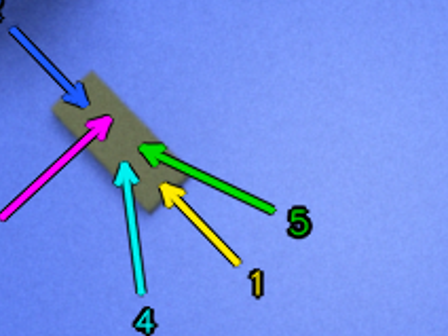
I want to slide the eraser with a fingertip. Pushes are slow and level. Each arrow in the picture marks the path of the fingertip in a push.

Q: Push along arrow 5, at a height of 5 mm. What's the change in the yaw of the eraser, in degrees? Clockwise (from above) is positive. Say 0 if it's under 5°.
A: 0

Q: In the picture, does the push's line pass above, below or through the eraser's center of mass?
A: Through it

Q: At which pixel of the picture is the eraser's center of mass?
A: (121, 142)

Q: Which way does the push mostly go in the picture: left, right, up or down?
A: left

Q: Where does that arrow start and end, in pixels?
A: From (271, 210) to (143, 148)
